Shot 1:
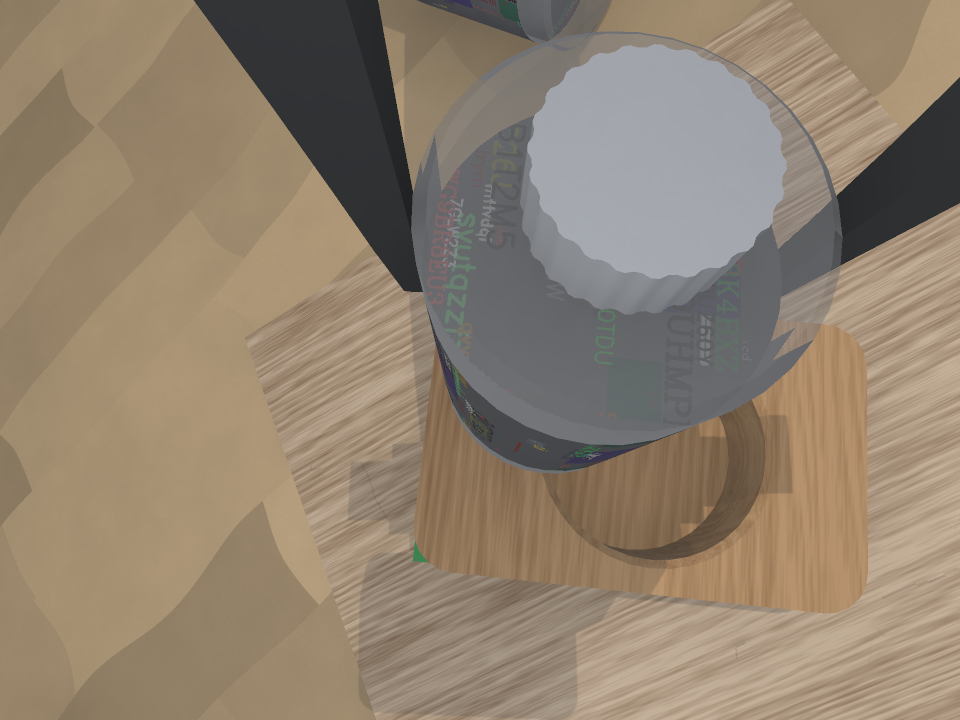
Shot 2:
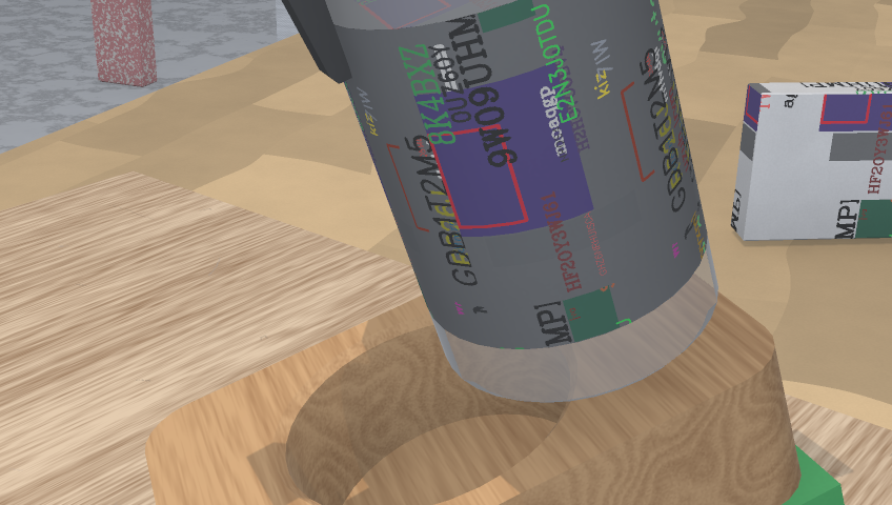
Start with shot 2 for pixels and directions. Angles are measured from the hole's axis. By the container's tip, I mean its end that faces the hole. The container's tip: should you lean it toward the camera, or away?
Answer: toward
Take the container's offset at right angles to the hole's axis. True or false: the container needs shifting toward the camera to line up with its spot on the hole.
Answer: False
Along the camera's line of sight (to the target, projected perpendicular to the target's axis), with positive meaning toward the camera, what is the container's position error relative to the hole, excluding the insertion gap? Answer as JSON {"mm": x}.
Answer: {"mm": 8.7}
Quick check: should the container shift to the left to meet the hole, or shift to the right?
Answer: It should shift to the left.
